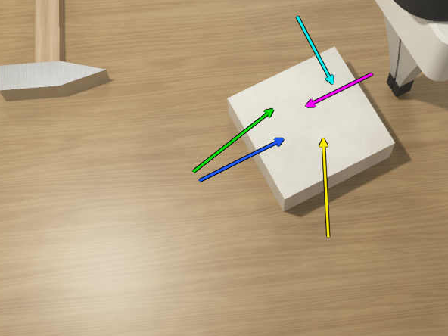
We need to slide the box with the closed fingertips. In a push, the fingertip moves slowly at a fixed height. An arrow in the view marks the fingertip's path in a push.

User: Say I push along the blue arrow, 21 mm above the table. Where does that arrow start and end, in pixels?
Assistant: From (200, 180) to (282, 139)

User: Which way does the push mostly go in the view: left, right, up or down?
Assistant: right

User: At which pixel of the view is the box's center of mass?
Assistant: (309, 128)

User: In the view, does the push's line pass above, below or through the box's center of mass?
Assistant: Through it

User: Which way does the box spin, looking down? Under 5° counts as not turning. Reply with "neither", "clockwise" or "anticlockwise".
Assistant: neither
